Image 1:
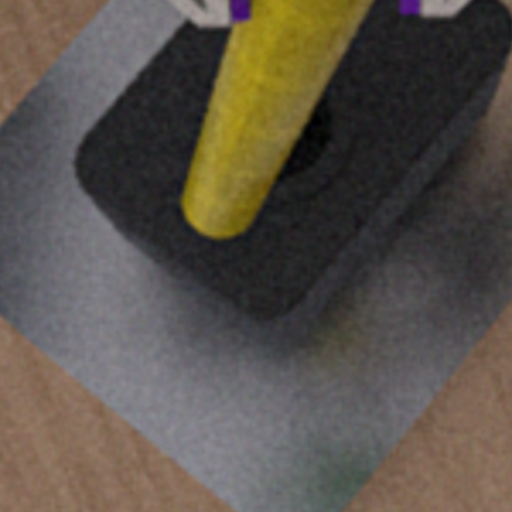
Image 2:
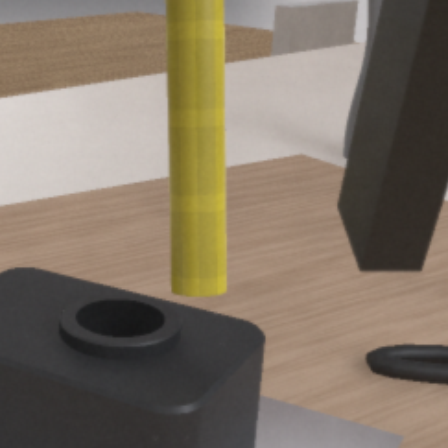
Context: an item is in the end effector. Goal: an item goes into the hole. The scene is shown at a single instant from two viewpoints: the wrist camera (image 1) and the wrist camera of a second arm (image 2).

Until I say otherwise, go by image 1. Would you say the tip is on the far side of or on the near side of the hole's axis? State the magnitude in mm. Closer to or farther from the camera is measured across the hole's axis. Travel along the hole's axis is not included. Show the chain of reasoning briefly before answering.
Image 1: tip at (220, 200), hole at (272, 123)
Image 2: tip at (198, 290), hole at (120, 317)
Let g be the gap along the axis, d the offset away from image 1's camera, and s the offset to the right in image 1
s ≈ -10.8 mm
In image 1 it looks -9.6 mm out along the axis: 0.29 g + 0.95 d + 0.09 s = -9.6
In image 2 it looks 5.8 mm out along the axis: 0.91 g - 0.2 d + 0.38 s = 5.8
Solving: g = 8.3 mm, d = -11.6 mm
Final answer: Near side, 11.6 mm
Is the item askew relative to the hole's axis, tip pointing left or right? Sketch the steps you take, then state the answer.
Tip at (220, 200)
50 mm back along its center line: (267, 87)
If it were straight, that would be at (176, 97)
The difference has a component of 89.8 px right
At about 9.25 px/mm, that's 89.8 / 9.25 = 9.7 mm
Its top leans asin(9.7 / 50) = 11° that way, so its tip points left
Final answer: Left
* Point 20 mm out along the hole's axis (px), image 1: (264, 82)
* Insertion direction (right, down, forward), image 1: [-0.04, 0.04, 1.00]
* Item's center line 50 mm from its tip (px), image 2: (195, 31)
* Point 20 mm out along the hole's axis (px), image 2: (123, 225)
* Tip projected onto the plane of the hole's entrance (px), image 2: (196, 329)
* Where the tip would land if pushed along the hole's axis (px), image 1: (225, 213)
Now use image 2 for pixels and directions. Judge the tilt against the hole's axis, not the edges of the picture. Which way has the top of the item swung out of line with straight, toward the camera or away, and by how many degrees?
Away from the camera, 11°
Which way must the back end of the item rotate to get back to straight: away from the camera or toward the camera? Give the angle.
Toward the camera, 11°
